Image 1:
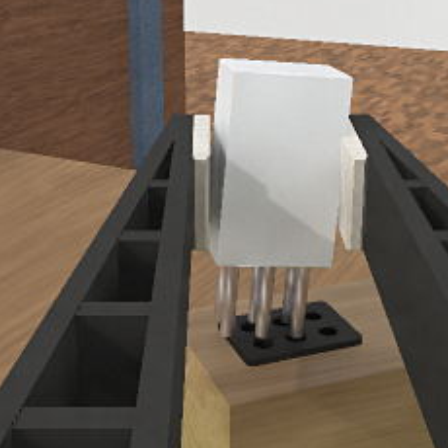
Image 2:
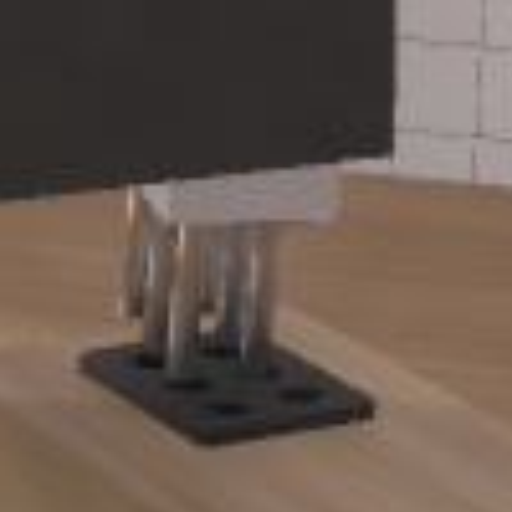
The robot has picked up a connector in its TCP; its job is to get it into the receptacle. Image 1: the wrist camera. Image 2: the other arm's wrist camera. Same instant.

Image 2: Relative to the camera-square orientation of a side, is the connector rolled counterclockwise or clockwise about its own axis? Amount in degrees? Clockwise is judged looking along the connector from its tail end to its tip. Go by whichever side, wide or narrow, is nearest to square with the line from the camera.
20 degrees counterclockwise
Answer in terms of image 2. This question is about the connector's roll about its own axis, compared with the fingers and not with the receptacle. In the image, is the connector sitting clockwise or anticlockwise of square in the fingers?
anticlockwise
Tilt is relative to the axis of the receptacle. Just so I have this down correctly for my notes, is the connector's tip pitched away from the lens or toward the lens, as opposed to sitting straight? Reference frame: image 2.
Away
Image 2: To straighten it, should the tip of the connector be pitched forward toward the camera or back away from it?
The tip should be pitched forward toward the camera.
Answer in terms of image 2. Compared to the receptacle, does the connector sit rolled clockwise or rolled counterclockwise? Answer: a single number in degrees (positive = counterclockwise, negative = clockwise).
-10
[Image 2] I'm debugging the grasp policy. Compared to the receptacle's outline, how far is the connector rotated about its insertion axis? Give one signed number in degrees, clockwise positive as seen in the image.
10°
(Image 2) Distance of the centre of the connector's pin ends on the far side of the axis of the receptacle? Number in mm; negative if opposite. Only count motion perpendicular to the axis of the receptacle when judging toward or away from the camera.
4.3
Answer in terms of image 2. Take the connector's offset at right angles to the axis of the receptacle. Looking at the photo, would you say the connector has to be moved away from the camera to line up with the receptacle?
No
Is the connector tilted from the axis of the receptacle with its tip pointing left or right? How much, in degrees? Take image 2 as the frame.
5 degrees left
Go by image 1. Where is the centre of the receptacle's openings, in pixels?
(288, 328)
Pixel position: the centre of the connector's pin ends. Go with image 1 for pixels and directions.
(257, 327)
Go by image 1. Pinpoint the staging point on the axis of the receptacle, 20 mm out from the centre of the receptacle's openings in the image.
(289, 199)
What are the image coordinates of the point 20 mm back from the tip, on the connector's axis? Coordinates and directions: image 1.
(271, 193)
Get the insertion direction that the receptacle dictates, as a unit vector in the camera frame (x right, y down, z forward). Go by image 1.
[0.01, 0.97, 0.23]
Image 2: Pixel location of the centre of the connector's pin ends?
(192, 341)
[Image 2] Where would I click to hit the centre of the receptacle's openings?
(224, 376)
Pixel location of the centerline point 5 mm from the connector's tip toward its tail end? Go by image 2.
(200, 268)
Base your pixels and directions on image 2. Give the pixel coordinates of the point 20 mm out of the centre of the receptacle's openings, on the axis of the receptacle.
(231, 61)
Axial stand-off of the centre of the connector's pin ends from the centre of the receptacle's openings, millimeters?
1.0 mm
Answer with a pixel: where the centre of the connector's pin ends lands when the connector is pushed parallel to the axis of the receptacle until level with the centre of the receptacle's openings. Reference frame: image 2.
(192, 355)
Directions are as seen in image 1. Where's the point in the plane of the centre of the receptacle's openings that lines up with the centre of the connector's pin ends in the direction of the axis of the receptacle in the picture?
(257, 333)
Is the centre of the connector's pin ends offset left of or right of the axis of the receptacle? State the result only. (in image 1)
Left
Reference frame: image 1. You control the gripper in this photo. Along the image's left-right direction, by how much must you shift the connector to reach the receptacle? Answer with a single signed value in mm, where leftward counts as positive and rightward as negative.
-4.5 mm
